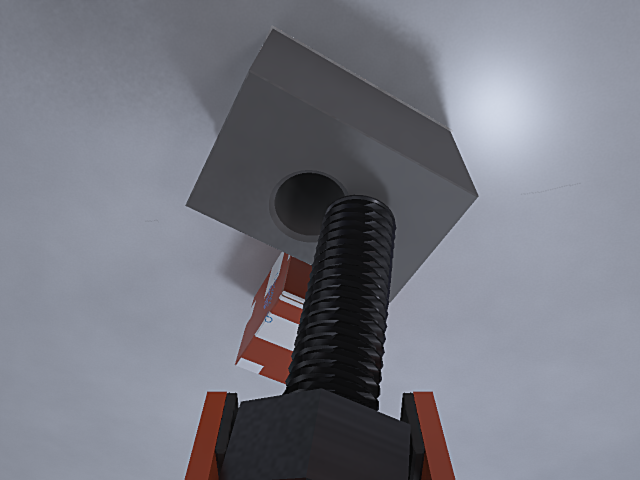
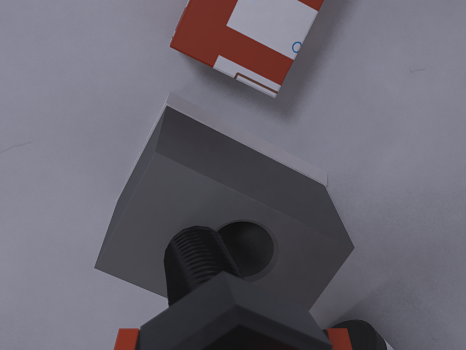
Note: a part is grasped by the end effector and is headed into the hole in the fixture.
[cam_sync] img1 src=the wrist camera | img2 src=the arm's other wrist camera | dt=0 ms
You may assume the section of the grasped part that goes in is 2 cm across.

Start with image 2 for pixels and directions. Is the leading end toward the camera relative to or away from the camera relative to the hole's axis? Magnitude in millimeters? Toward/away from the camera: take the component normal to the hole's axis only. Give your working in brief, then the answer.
Image 2: leading end at (196, 256), hole at (241, 252)
Image 1: leading end at (359, 220), hole at (310, 207)
Let g be the gap along the axis, d the offset away from image 2's camera, and s the offset to the right in image 2
s ≈ -13.7 mm
In image 2 it looks -0.2 mm out along the axis: 0.53 g + 0.85 d + 0.07 s = -0.2
In image 1 it looks 1.7 mm out along the axis: 0.5 g - 0.86 d + 0.12 s = 1.7
Solving: g = 4.0 mm, d = -1.6 mm
=> Toward, 1.6 mm
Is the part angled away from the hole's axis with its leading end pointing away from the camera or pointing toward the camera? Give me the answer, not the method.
Away
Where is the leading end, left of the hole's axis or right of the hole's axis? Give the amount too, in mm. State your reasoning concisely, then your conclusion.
Leading end at (196, 256), hole at (241, 252)
Gap along the axis ≈ 3.9 mm
Pushed straight in, it lands at (197, 249)
Its miss has a component of 44.7 px left
Scale that way ≈ 3.26 px/mm
Offset = 44.7 / 3.26 = 13.7 mm
=> Left, 13.7 mm
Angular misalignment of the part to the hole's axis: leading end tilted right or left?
Left
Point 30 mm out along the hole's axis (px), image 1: (302, 272)
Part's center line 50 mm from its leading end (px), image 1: (333, 386)
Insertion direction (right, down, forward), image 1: [0.05, -0.55, 0.84]
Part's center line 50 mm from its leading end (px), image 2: (219, 335)
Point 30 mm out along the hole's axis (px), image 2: (248, 314)
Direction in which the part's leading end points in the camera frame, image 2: [-0.16, -0.18, 0.97]
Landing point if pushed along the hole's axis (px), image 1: (359, 213)
